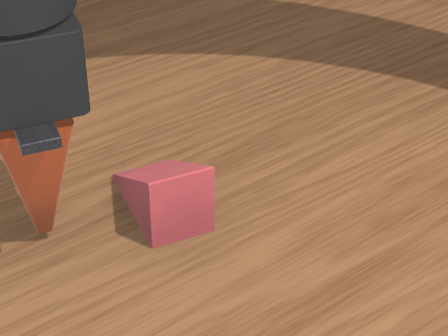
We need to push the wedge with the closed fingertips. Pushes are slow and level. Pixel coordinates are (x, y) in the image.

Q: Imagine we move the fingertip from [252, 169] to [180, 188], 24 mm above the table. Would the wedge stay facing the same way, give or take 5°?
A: No.
